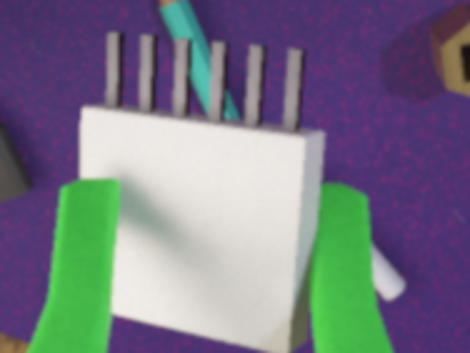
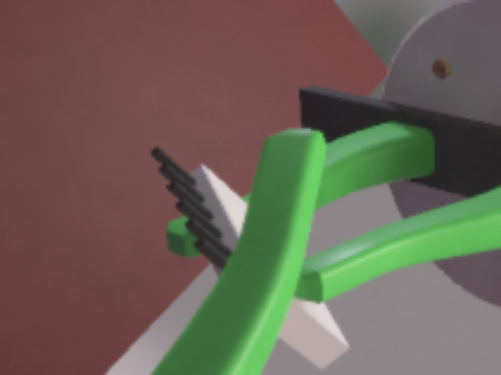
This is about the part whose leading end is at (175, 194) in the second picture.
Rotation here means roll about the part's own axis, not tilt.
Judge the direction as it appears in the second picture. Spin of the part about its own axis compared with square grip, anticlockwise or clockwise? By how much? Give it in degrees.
Clockwise, 29 deg
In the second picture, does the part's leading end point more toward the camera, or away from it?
Toward
